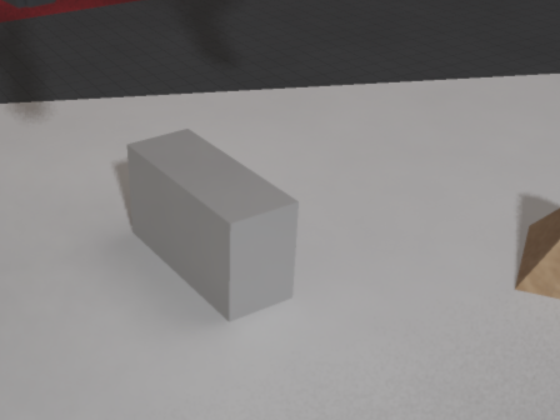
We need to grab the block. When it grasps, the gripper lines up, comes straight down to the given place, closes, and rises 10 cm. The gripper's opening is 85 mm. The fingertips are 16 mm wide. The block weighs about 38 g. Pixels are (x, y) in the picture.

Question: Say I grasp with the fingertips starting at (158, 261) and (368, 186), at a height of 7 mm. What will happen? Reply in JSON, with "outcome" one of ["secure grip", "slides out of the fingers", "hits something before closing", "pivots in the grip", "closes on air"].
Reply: {"outcome": "secure grip"}
